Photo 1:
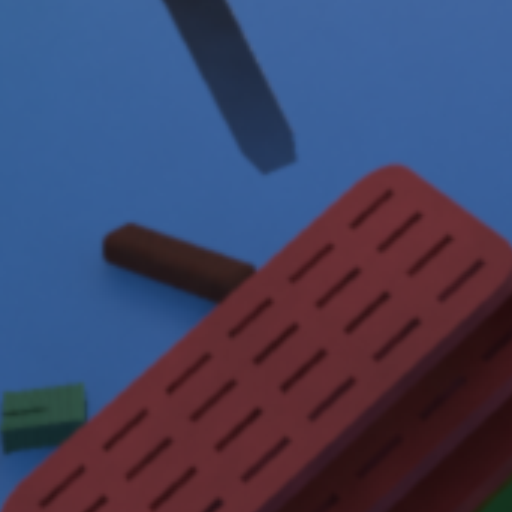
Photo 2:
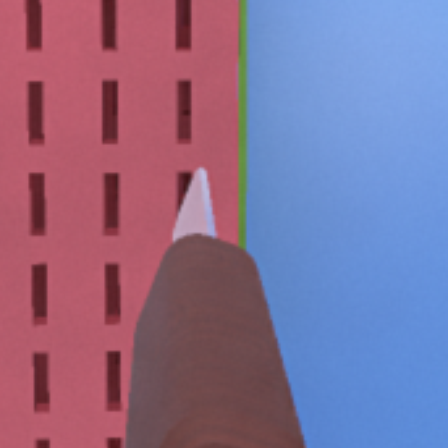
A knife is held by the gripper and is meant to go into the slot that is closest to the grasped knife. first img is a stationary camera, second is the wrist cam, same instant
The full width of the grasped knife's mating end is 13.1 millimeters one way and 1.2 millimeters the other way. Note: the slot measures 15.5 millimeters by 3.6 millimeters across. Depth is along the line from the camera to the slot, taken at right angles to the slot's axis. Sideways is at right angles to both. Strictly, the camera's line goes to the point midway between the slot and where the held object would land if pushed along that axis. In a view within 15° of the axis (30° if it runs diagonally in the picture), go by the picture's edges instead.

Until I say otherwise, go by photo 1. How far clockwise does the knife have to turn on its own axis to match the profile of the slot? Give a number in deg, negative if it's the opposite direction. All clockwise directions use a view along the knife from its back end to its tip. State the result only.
-22
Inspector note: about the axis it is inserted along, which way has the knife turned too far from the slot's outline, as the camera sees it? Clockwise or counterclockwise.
clockwise
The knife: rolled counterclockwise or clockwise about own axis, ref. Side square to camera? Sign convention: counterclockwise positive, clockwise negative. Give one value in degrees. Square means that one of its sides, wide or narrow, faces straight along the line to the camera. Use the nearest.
-9
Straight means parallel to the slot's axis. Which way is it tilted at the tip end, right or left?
left
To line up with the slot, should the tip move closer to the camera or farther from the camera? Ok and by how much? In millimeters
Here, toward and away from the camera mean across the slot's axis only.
3.6 mm farther
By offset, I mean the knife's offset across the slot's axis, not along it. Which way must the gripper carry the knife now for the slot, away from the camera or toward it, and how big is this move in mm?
Away from the camera, 3.6 mm.
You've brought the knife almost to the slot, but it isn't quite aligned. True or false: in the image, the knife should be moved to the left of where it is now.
True
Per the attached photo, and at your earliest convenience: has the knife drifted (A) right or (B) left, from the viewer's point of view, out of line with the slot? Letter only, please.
A
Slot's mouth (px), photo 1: [396, 339]
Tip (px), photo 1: [280, 167]
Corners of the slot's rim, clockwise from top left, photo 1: [371, 356], [416, 316], [422, 321], [377, 362]
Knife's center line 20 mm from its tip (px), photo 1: [248, 104]
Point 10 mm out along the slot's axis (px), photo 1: [377, 314]
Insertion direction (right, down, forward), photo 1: [0.49, 0.71, 0.50]
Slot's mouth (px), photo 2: [184, 112]
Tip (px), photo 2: [188, 194]
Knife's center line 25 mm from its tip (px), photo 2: [190, 222]
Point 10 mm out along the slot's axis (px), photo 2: [181, 124]
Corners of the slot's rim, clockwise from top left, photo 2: [176, 80], [191, 80], [191, 144], [176, 144]
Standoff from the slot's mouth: 64.5 mm
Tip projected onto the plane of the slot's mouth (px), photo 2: [200, 100]
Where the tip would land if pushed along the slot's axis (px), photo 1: [412, 338]
